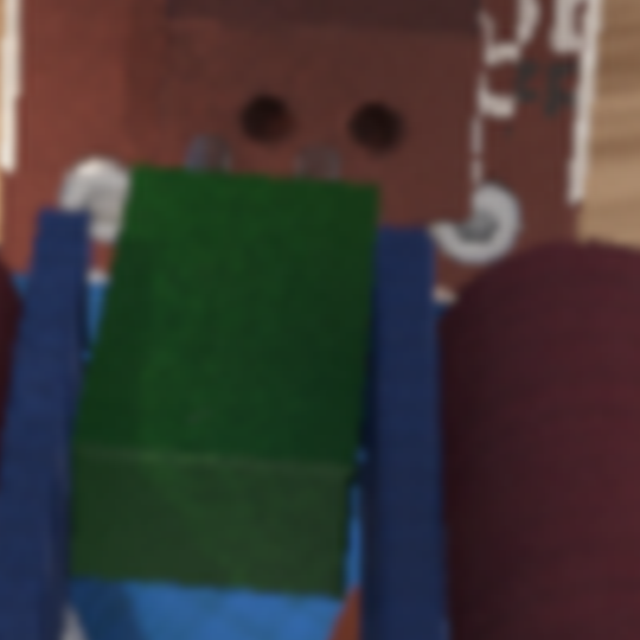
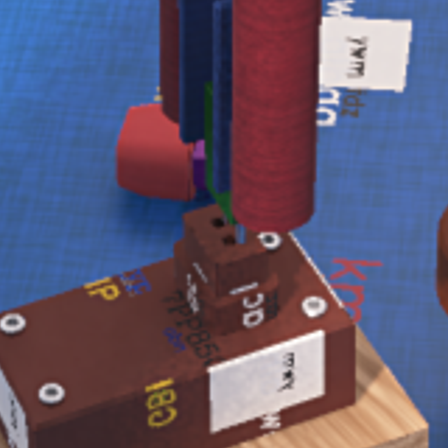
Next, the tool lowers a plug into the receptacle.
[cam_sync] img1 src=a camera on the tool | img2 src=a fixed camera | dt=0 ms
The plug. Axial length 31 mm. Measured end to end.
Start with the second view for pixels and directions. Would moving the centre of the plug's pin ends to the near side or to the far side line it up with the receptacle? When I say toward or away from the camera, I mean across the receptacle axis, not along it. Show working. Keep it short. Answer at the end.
The second view: tip at (235, 230), receptacle at (224, 230)
The first view: tip at (264, 157), receptacle at (319, 126)
Let g be the gap along the axis, d the offset away from the second view's camera, and s the offset to the right in the second view
s ≈ 1.9 mm
In the second view it looks -0.1 mm out along the axis: 0.74 g + 0.67 d = -0.1
In the first view it looks -2.5 mm across the axis (right is positive): 0.91 d - 0.42 s = -2.5
Solving: g = 1.6 mm, d = -1.9 mm
Answer: Far side
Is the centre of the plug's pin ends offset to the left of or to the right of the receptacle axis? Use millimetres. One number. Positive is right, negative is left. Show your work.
Tip at (235, 230), receptacle at (224, 230)
Gap along the axis ≈ 1.6 mm
Pushed straight in, it lands at (235, 237)
Its miss has a component of 10.7 px right
Scale that way ≈ 5.72 px/mm
Offset = 10.7 / 5.72 = 1.9 mm
Answer: 1.9
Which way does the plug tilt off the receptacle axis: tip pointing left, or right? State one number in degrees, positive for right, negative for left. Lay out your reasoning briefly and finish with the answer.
Tip at (235, 230)
10 mm back along its center line: (234, 189)
If it were straight, that would be at (233, 187)
The difference has a component of 1.1 px right
At about 5.83 px/mm, that's 1.1 / 5.83 = 0.2 mm
Its back end leans asin(0.2 / 10) = 1° that way, so its tip points left
Answer: -1
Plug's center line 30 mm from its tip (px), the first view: (210, 509)
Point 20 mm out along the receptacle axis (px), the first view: (314, 344)
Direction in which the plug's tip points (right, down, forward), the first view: [0.06, -0.35, 0.94]
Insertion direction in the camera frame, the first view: [0.01, -0.35, 0.94]
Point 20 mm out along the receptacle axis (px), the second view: (221, 143)
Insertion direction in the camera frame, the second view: [0.06, 0.76, 0.65]
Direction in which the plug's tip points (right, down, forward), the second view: [0.04, 0.73, 0.68]
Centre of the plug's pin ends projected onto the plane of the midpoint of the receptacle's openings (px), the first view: (265, 142)
